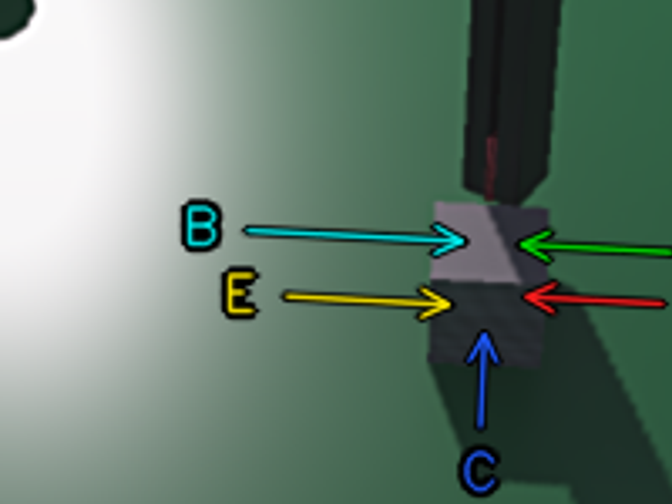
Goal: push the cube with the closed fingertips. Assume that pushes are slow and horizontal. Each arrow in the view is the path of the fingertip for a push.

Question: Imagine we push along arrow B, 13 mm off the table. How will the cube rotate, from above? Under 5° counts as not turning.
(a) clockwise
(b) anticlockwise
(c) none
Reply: a

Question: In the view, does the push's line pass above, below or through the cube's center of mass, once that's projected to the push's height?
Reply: Above it

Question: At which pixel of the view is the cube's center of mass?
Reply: [488, 285]

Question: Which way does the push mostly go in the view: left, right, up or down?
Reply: right

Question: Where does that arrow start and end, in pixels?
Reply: From [247, 230] to [461, 241]
